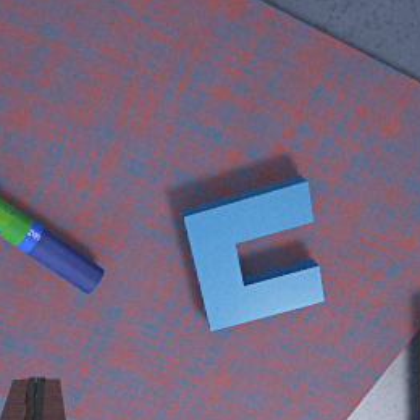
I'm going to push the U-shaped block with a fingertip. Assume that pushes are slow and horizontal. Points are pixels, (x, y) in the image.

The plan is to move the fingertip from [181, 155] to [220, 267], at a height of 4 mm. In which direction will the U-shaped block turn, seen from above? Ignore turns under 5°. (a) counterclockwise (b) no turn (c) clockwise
a
